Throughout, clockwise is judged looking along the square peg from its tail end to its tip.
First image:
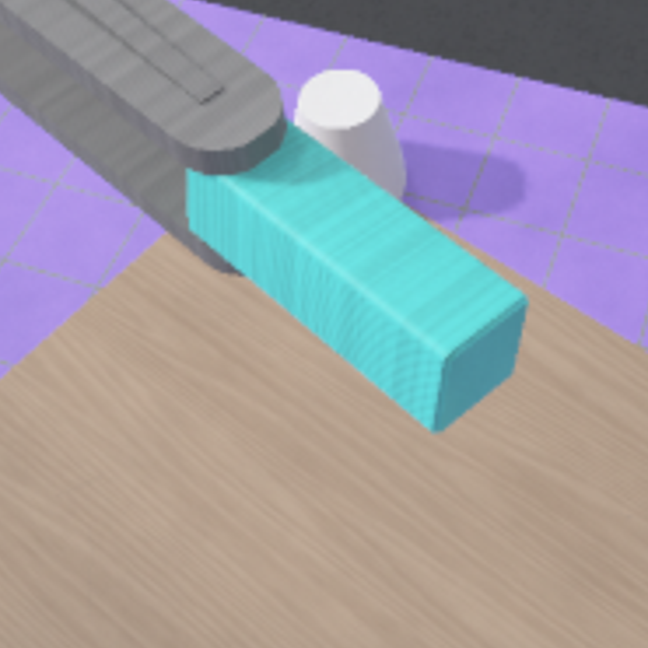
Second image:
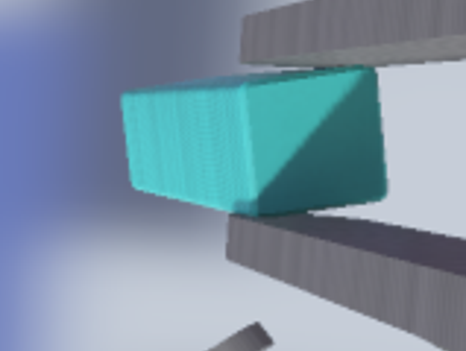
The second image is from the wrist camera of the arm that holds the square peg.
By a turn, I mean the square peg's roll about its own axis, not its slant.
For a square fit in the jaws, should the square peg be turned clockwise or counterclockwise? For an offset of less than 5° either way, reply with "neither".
Clockwise

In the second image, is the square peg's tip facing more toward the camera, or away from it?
Away

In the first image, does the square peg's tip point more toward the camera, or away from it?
Toward
